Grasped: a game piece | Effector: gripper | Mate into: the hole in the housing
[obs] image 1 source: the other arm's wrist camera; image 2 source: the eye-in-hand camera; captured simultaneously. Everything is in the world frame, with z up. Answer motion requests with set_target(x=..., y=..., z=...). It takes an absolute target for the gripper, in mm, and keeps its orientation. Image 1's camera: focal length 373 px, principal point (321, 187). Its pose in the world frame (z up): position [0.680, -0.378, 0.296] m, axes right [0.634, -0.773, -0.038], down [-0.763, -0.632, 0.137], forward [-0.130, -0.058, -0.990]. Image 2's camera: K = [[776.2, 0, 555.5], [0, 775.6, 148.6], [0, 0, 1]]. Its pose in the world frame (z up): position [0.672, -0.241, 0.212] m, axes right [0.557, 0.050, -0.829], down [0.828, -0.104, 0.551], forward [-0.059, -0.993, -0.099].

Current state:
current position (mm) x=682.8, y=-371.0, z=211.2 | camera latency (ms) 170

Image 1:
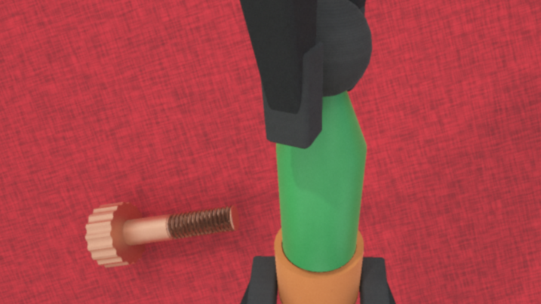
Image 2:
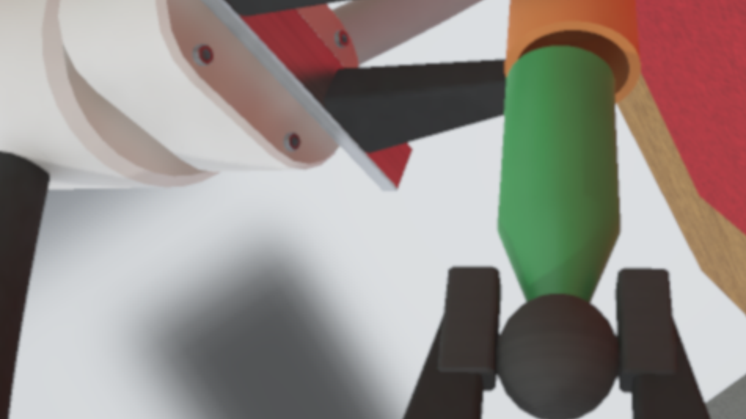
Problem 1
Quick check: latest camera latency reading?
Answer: 170 ms
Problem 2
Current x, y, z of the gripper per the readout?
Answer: x=682.8, y=-371.0, z=211.2
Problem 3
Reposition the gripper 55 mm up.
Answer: set_target(x=682.8, y=-371.0, z=266.2)
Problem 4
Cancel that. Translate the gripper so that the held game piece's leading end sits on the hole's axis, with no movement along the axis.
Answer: set_target(x=683.7, y=-370.1, z=209.0)
